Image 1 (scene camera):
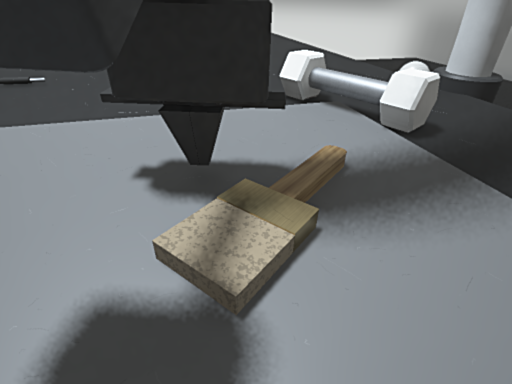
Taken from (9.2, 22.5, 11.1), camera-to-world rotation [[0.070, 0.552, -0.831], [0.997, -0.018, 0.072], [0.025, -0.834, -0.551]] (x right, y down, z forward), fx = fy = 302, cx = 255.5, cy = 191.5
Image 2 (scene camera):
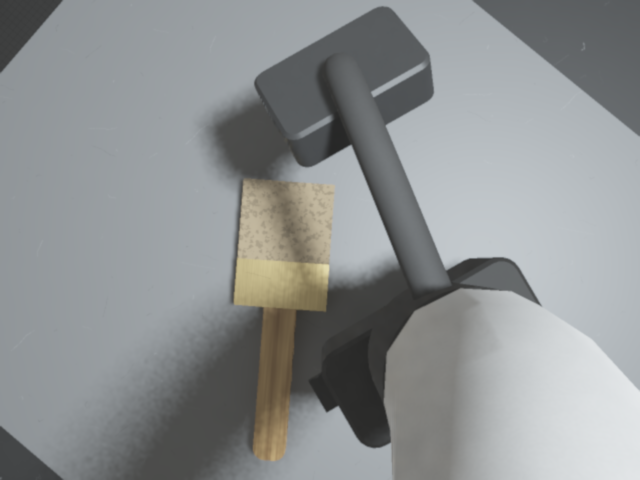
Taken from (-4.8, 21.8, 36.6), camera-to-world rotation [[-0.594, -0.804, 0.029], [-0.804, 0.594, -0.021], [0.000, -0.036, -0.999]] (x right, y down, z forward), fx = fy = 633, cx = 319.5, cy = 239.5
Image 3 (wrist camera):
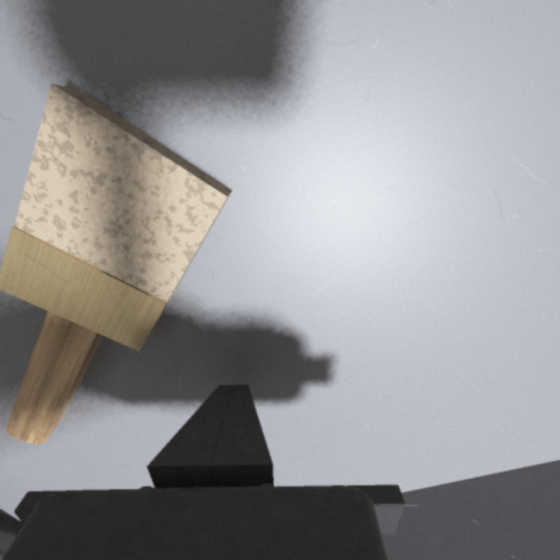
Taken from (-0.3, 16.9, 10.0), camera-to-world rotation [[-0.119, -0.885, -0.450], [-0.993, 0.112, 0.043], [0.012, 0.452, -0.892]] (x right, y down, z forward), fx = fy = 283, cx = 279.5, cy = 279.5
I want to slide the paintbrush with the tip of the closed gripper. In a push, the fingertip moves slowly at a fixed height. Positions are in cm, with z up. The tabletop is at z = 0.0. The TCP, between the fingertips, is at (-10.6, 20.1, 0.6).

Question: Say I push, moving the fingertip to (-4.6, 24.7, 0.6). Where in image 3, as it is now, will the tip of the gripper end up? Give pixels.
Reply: (83, 291)

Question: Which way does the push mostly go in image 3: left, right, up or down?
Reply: left

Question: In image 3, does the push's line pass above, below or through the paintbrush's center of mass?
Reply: Through it

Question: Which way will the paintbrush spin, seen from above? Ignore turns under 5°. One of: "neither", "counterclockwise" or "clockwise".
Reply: neither
